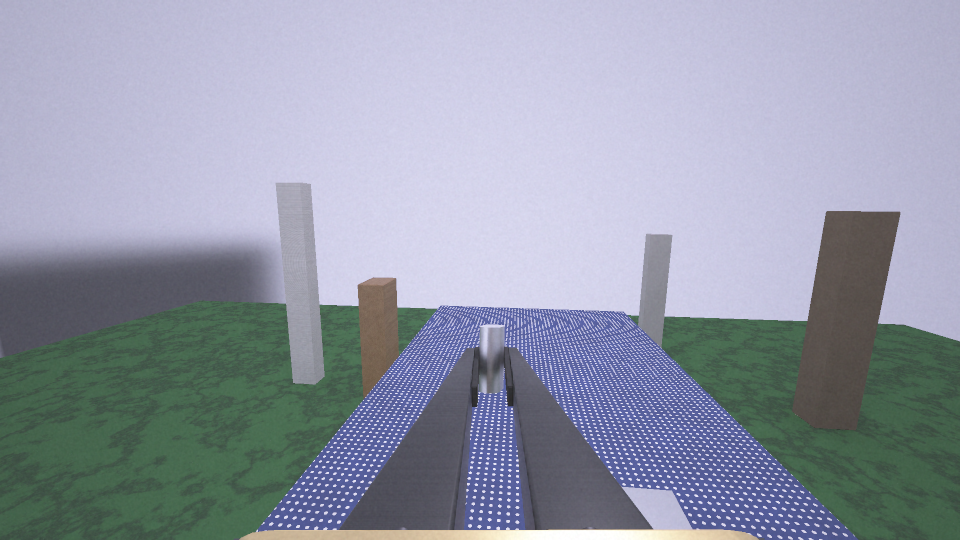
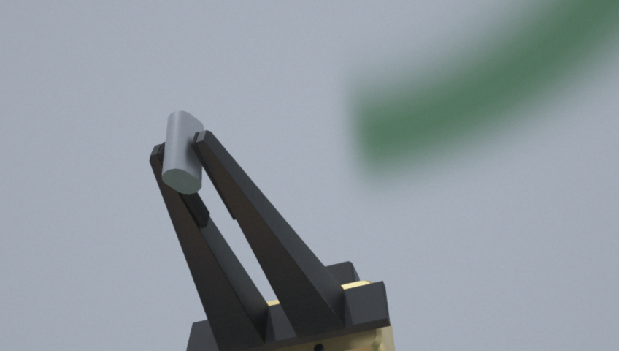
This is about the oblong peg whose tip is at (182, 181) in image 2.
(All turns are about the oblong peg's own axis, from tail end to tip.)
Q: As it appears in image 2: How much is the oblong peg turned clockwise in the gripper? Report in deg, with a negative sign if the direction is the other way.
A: -16
